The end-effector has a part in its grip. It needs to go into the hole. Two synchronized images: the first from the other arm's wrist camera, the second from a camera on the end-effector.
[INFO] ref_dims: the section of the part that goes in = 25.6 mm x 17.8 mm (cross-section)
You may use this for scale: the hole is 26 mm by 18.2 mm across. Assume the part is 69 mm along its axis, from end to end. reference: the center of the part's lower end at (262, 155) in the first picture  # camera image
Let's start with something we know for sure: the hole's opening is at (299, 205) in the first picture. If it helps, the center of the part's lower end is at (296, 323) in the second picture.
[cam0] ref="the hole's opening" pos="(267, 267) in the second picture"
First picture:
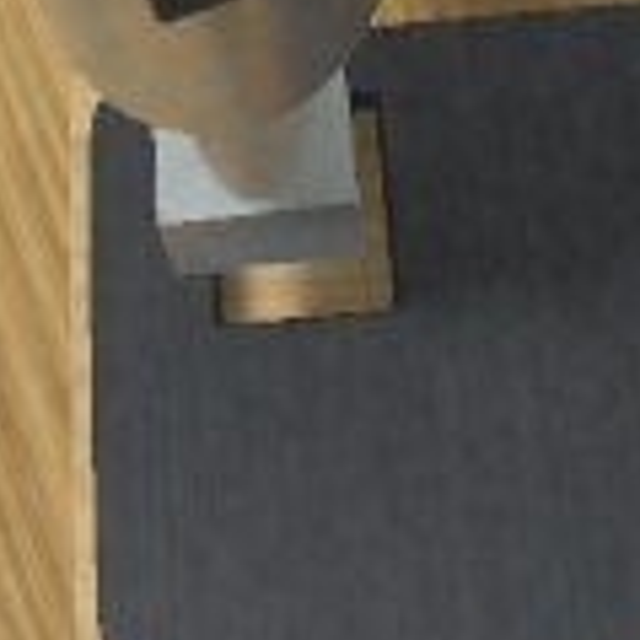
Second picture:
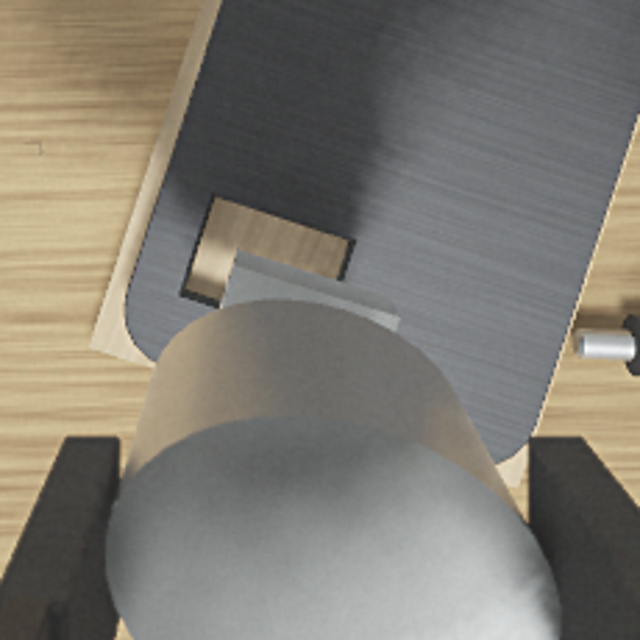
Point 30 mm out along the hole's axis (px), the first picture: (271, 48)
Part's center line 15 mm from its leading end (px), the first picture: (243, 68)
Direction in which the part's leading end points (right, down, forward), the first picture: [0.02, 0.46, 0.89]
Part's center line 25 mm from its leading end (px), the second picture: (305, 385)
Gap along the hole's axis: 19.9 mm
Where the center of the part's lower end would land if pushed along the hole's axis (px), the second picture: (291, 288)
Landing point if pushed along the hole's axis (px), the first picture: (282, 250)
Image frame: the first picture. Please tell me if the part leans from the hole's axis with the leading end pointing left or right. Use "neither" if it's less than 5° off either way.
neither
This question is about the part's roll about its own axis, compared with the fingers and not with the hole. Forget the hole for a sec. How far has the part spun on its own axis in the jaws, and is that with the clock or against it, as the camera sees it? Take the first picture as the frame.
17 degrees with the clock
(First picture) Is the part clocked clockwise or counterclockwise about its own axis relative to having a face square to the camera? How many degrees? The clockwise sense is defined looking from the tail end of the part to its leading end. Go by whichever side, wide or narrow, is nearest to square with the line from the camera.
7° clockwise
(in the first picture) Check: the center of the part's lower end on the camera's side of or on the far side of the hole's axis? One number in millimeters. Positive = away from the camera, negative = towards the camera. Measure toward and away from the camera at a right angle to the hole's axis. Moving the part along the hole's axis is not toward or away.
-5.1
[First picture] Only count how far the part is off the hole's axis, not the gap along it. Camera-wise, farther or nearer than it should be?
Nearer
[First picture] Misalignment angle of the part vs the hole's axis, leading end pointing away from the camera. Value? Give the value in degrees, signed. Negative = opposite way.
0
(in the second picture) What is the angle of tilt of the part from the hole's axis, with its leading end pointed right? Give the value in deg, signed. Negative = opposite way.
0
